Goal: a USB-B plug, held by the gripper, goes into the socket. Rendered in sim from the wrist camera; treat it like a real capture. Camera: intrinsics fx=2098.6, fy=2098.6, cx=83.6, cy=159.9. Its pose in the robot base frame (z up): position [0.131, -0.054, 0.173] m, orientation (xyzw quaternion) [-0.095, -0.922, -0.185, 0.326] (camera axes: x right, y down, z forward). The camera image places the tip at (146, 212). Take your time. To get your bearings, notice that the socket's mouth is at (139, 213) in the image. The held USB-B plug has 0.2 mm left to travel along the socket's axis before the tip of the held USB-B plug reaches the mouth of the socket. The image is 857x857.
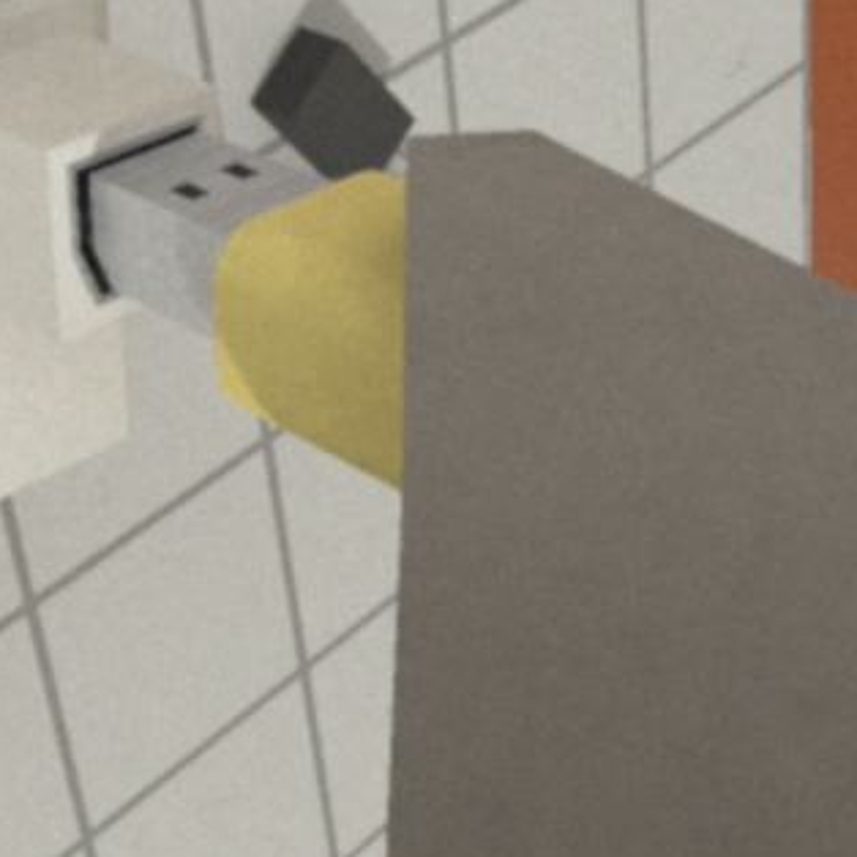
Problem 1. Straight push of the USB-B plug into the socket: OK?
Yes. It's lined up and straight, so slide it straight in.
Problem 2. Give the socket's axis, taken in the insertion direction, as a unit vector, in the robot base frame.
[0.00, 0.00, -1.00]
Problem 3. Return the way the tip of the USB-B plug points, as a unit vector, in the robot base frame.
[-0.01, 0.00, -1.00]
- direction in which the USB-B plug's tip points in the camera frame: [-0.63, -0.28, 0.72]
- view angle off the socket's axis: 46°
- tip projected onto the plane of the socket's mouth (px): (144, 211)
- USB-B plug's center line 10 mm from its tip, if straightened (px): (275, 270)
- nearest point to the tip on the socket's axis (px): (141, 214)
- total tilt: 0°
